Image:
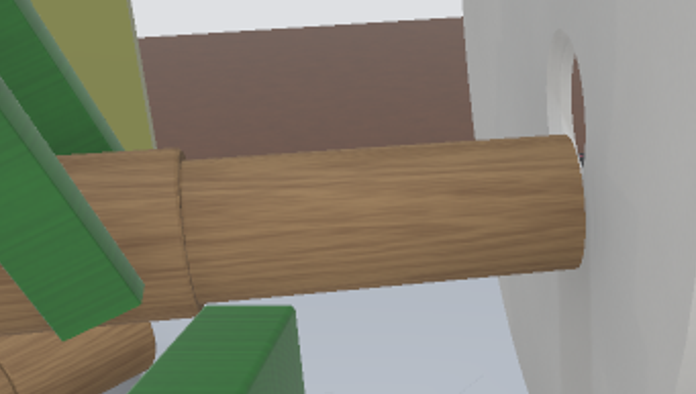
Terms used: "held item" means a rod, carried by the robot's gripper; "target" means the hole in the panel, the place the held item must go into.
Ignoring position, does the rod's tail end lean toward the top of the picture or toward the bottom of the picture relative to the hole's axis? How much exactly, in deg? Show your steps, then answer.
Tip at [569, 202]
50 mm back along its center line: [269, 226]
If it were straight, that would be at [269, 228]
The difference has a component of 1.6 px toward the top of the picture
At about 6.22 px/mm, that's 1.6 / 6.22 = 0.3 mm
Its tail end leans asin(0.3 / 50) = 0° that way
Final answer: 0°
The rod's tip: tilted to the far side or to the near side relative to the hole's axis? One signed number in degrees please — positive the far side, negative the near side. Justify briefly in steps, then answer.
If it were straight, the rod would be seen about 77° from end-on
It's seen about 78° from end-on
Its tail end leans 78 - 77 = 1° to the far side, so its tip points to the near side
Final answer: -1
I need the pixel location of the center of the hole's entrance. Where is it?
[564, 112]
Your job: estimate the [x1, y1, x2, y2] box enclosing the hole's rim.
[549, 41, 582, 182]
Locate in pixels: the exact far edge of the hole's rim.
[550, 116]
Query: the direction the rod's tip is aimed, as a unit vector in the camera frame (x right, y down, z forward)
[0.97, -0.11, 0.21]
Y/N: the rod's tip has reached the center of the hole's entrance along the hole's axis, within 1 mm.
Yes
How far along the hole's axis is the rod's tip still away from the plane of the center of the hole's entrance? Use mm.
0.4 mm
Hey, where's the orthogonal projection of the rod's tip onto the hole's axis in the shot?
[562, 112]
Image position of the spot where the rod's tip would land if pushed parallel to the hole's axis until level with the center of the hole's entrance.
[571, 202]
